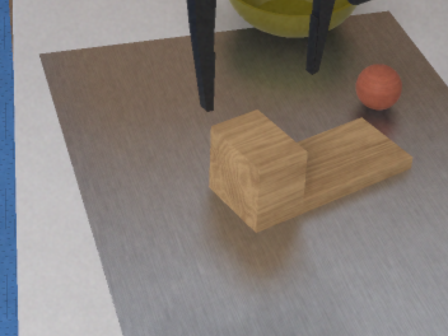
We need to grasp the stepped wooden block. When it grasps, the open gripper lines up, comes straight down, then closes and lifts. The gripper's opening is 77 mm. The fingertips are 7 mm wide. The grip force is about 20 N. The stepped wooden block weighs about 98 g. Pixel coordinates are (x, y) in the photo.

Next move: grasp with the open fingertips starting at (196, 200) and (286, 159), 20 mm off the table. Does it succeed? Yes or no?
Yes
